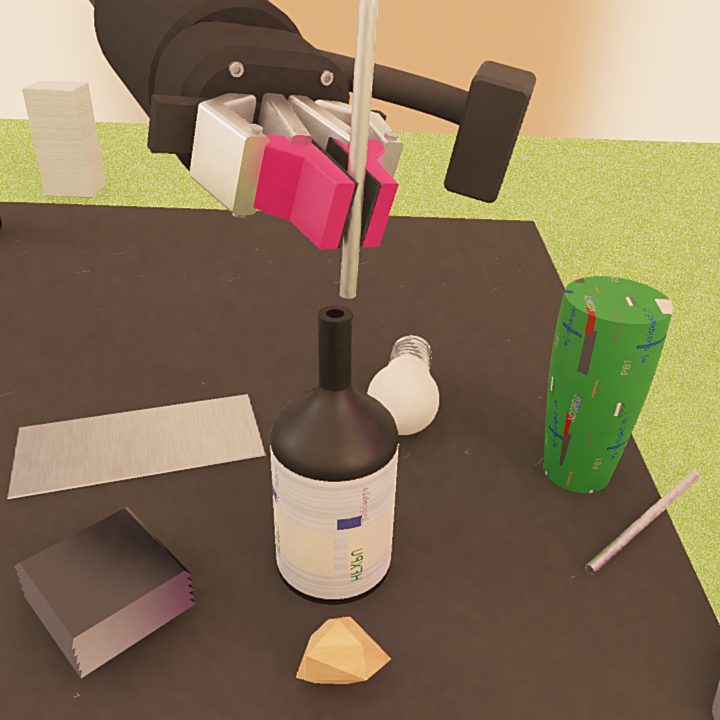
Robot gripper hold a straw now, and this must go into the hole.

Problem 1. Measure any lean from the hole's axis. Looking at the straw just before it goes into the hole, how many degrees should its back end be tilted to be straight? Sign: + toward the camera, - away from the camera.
+2°

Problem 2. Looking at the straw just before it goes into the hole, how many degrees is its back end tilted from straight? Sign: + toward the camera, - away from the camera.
-2°

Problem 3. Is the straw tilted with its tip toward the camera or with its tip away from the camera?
It's tilted 2° with its tip toward the camera.

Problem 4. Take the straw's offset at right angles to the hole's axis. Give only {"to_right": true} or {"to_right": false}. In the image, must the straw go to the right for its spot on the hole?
{"to_right": false}

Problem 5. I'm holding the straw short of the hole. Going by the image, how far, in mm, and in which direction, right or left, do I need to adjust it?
4.2 mm, left

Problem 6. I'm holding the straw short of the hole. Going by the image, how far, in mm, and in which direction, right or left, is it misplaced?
4.2 mm, right

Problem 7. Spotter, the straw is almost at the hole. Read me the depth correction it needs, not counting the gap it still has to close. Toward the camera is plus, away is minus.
-31.7 mm

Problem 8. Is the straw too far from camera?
No

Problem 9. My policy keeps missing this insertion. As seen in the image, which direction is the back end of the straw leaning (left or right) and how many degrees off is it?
Right, 3 degrees

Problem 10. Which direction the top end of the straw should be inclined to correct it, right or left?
It should be inclined to the left.

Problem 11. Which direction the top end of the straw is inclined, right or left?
It is inclined to the right.
